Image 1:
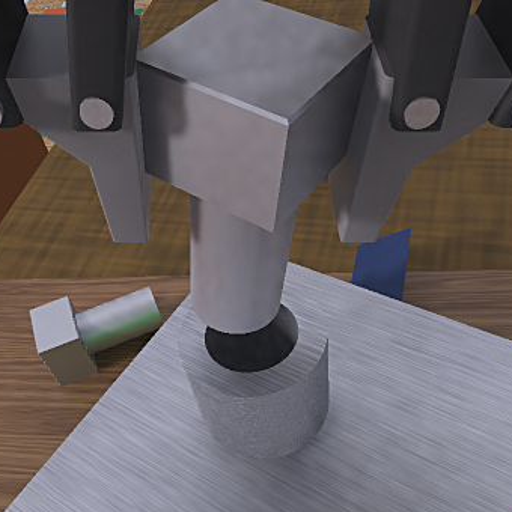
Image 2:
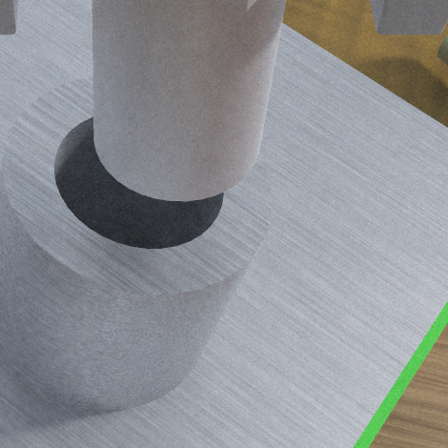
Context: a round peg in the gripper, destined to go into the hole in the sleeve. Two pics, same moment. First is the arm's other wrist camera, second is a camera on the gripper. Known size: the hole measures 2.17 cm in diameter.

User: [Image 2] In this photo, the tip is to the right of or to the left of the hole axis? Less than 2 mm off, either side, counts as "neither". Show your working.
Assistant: Tip at (177, 135), hole at (139, 177)
Gap along the axis ≈ 10.5 mm
Pushed straight in, it lands at (156, 190)
Its miss has a component of 20.0 px to the right
Scale that way ≈ 8.05 px/mm
Offset = 20.0 / 8.05 = 2.5 mm
So: right
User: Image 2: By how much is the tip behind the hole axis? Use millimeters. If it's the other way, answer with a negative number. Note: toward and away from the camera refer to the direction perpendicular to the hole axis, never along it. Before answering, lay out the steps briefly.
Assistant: Image 2: tip at (177, 135), hole at (139, 177)
Image 1: tip at (235, 298), hole at (250, 333)
Let g be the gap along the axis, d the offset away from image 2's camera, and s the offset to the right in image 2
s ≈ 2.5 mm
In image 2 it looks 6.0 mm out along the axis: 0.65 g + 0.76 d - 0.01 s = 6.0
In image 1 it looks 8.0 mm out along the axis: 0.62 g - 0.73 d + 0.3 s = 8.0
Solving: g = 10.5 mm, d = -1.0 mm
So: -1.0
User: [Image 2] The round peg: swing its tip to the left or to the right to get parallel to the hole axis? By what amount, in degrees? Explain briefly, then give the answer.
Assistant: Tip at (177, 135)
20 mm back along its center line: (187, 4)
If it were straight, that would be at (225, 7)
The difference has a component of 36.6 px to the left
At about 9.87 px/mm, that's 36.6 / 9.87 = 3.7 mm
Its tail end leans asin(3.7 / 20) = 11° that way, so its tip points to the right
So: left, 11 degrees
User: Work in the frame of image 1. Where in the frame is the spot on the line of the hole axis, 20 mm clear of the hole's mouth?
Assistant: (239, 273)
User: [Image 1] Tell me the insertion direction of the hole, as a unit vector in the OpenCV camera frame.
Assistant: [0.19, 0.57, 0.80]
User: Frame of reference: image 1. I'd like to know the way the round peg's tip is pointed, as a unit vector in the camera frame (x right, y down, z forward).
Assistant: [0.00, 0.57, 0.82]
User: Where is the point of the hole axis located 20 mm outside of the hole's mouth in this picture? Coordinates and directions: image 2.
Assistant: (179, 64)
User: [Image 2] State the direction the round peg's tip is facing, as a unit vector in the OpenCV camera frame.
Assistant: [0.00, 0.57, 0.82]
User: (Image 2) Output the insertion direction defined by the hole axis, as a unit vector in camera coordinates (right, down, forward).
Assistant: [-0.19, 0.56, 0.81]
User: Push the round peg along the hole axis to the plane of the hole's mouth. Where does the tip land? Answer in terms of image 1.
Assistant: (241, 328)
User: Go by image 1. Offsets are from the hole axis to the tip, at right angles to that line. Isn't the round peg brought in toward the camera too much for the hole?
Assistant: No
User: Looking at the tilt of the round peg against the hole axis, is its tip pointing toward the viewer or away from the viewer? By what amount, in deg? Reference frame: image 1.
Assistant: away, 1 degree
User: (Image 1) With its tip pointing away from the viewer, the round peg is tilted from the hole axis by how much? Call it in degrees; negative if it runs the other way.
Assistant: 1
